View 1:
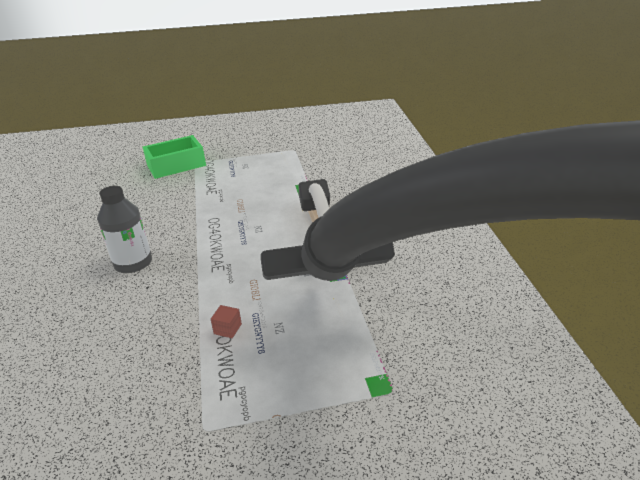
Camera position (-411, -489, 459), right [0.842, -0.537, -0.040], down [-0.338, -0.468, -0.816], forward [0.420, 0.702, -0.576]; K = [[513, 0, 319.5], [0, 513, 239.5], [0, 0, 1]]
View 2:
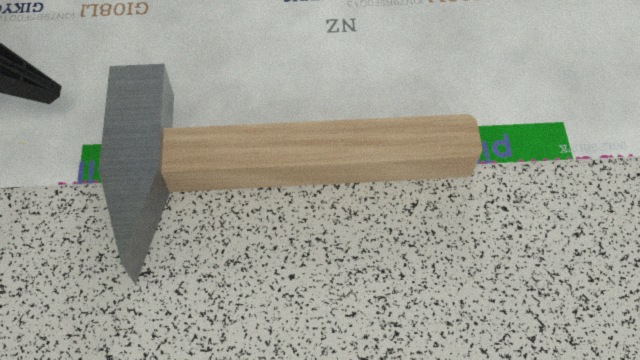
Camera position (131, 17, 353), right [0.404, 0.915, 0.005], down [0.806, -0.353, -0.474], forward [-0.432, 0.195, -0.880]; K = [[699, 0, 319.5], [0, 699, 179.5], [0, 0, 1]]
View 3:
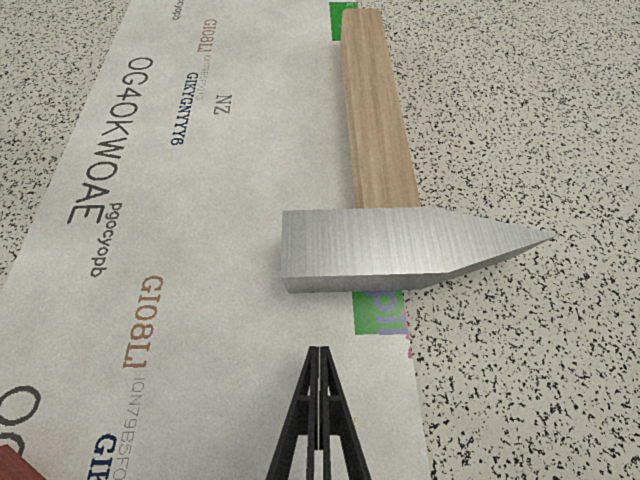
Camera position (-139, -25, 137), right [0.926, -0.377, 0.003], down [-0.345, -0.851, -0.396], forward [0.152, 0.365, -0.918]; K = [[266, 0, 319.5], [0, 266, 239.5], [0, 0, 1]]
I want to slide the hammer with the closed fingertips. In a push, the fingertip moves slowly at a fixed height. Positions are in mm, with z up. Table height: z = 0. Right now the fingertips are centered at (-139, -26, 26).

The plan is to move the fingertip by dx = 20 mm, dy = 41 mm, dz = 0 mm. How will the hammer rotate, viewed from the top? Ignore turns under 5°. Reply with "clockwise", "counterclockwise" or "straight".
clockwise

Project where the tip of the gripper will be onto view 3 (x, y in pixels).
(325, 248)

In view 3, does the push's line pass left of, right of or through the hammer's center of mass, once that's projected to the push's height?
Left of it
